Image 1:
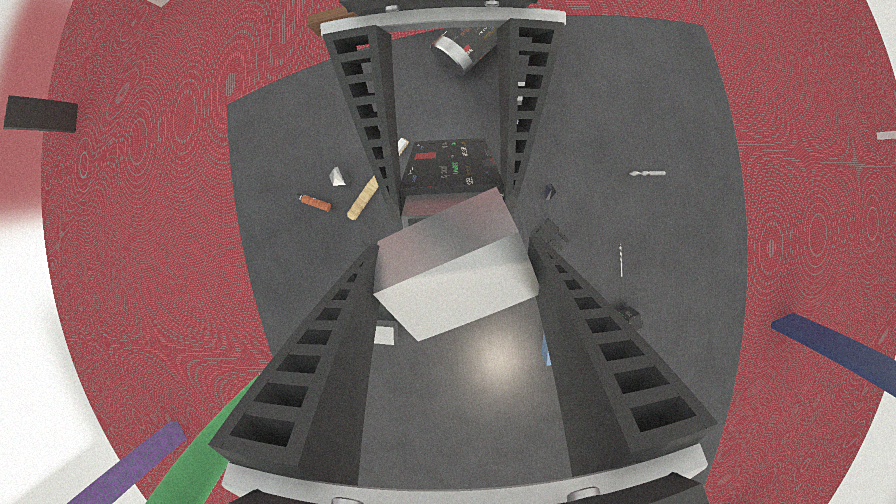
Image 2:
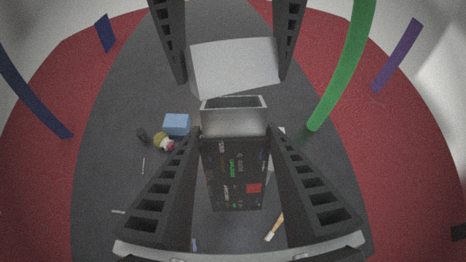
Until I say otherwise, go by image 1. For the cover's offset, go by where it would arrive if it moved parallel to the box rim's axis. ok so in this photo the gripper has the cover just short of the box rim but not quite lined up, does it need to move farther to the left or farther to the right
farther to the right
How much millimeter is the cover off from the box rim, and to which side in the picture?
0.7 mm to the left
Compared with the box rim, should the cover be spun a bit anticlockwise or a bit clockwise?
clockwise
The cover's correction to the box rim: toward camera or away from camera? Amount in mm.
Away from camera, 4.8 mm.
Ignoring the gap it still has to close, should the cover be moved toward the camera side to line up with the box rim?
No
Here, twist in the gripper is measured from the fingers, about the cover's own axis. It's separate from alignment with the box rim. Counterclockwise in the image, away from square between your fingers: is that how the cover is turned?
Yes
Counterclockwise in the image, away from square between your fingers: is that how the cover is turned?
Yes
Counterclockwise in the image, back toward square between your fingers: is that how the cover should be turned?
No
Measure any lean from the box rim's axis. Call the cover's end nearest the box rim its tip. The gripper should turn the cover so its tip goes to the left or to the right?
So the tip goes to the right.
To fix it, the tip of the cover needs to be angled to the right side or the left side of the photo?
It needs to be angled to the right side.
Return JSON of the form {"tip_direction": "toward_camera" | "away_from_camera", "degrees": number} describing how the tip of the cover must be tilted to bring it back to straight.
{"tip_direction": "away_from_camera", "degrees": 4.7}
